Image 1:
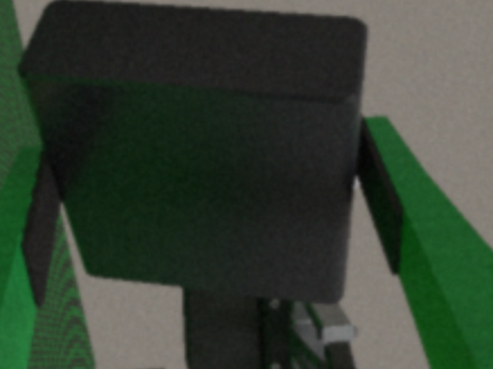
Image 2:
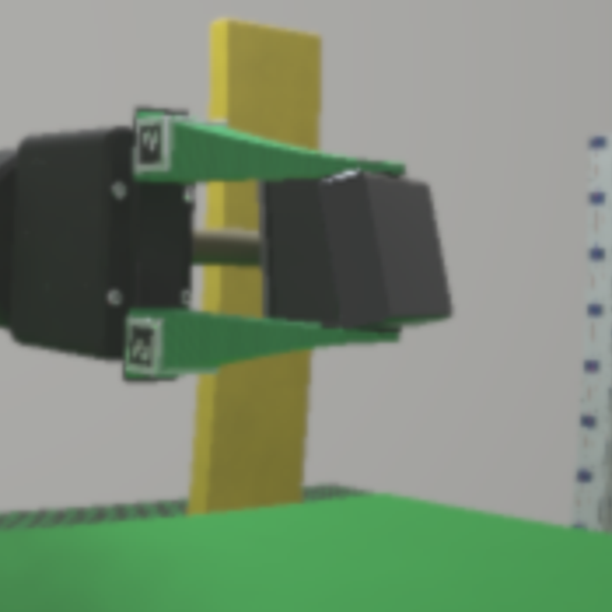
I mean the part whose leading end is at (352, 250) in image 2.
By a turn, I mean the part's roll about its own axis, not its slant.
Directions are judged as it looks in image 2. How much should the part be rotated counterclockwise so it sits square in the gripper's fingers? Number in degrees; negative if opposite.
-15
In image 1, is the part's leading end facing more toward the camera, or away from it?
away
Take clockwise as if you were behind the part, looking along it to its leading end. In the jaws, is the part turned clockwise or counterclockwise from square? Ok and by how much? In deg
15 deg clockwise
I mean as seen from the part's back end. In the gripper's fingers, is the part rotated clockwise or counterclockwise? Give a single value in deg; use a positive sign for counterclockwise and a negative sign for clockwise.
-15
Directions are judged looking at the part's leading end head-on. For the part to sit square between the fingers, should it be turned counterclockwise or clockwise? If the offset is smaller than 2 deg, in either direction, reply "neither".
clockwise
